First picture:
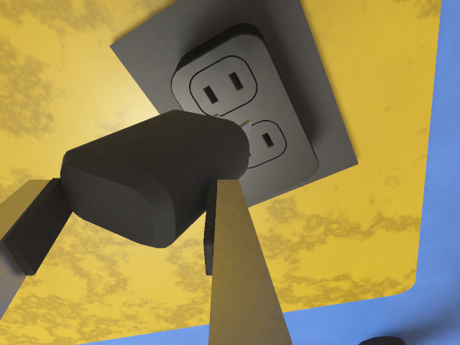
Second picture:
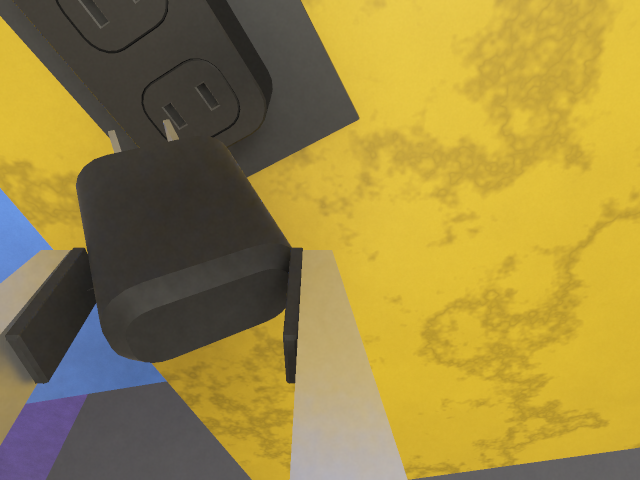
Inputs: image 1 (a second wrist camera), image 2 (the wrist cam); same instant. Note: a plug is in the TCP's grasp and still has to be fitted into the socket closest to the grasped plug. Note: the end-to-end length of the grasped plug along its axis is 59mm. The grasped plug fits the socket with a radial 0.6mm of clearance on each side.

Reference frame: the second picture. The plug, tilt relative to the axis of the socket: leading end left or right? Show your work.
Leading end at (142, 135)
50 mm back along its center line: (199, 275)
If it were straight, that would be at (30, 267)
The difference has a component of 141.7 px right
At about 6.2 px/mm, that's 141.7 / 6.2 = 22.9 mm
Its back end leans asin(22.9 / 50) = 27° that way, so its leading end points left
So: Left
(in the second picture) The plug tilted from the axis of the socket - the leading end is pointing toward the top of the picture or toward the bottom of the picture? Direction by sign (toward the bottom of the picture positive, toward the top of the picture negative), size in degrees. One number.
-8
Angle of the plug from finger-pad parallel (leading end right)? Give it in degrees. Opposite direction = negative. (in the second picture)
-27
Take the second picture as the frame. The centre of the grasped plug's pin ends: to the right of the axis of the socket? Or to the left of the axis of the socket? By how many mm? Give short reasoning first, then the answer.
Leading end at (142, 135), socket at (191, 106)
Gap along the axis ≈ 29.5 mm
Pushed straight in, it lands at (175, 97)
Its miss has a component of 14.2 px left
Scale that way ≈ 3.29 px/mm
Offset = 14.2 / 3.29 = 4.3 mm
So: 4.3 mm left
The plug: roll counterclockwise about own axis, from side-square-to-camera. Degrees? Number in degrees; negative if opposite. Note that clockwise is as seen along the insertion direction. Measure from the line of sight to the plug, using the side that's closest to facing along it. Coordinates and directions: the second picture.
-5
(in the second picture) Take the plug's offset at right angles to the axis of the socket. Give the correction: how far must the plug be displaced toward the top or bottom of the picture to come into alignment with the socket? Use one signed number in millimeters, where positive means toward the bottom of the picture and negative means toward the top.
+2.8 mm
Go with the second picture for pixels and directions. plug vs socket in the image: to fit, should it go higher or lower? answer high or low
low
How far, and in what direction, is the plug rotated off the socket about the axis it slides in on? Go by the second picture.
29 degrees clockwise
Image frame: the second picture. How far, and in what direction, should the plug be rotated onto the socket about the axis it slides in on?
29 degrees counterclockwise
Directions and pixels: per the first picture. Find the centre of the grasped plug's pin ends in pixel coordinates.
(233, 125)
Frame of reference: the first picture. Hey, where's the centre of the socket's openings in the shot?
(223, 88)
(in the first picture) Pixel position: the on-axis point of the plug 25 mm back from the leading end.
(195, 148)
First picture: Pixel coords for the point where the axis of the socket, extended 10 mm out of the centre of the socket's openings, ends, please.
(222, 97)
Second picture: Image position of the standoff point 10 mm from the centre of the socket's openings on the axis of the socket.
(182, 118)
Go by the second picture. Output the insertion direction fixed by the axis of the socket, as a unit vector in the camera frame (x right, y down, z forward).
[0.00, -0.60, 0.80]
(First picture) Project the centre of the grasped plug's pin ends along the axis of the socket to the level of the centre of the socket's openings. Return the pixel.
(233, 94)
